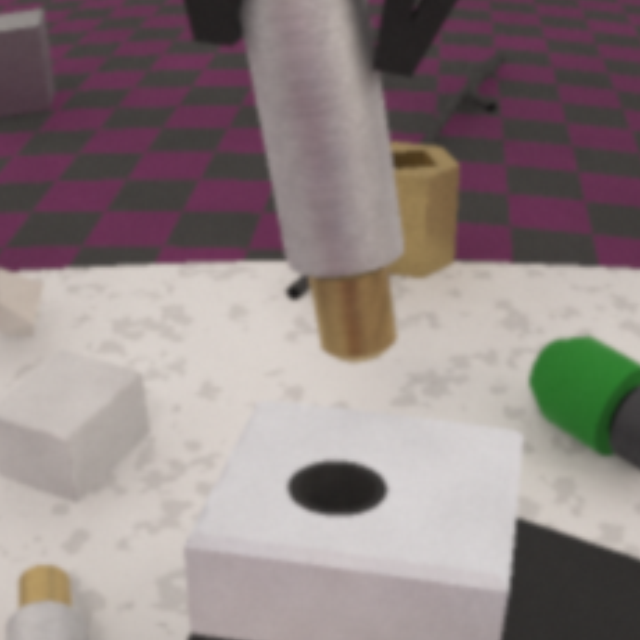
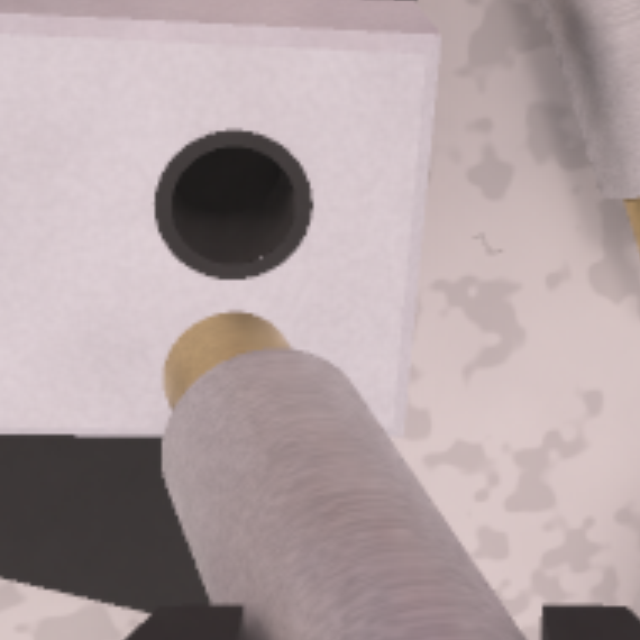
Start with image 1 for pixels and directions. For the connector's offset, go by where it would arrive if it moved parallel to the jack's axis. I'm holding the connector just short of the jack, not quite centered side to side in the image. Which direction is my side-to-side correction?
Leftward.
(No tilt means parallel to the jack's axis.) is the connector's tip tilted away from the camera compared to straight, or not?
no
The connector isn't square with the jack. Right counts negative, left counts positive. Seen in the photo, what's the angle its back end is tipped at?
9.4°
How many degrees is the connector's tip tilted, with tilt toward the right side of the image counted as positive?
9.4°
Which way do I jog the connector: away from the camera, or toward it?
toward
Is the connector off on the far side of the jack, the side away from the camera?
Yes
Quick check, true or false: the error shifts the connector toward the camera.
False
